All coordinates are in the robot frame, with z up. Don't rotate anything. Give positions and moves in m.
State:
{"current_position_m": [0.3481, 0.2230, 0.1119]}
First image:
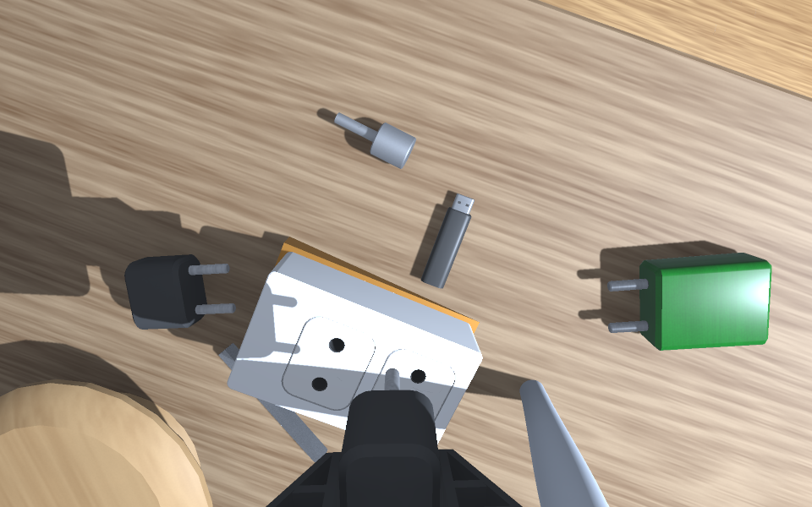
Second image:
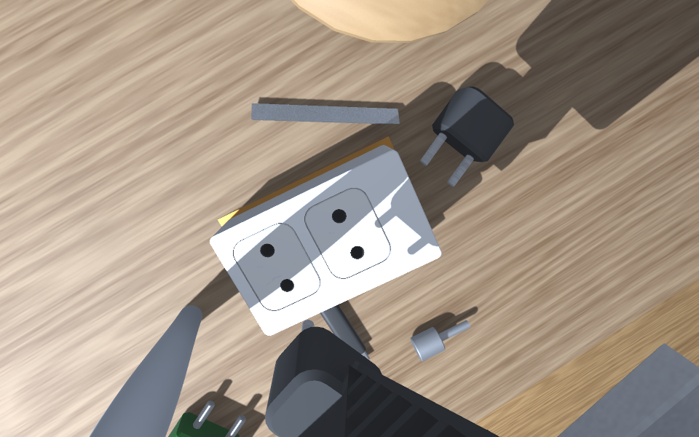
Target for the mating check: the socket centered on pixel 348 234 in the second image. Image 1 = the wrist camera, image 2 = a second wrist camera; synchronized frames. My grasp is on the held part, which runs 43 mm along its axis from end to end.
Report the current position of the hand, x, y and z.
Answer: [0.3481, 0.2230, 0.1119]
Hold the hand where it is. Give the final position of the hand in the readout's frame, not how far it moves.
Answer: [0.3481, 0.2230, 0.1119]
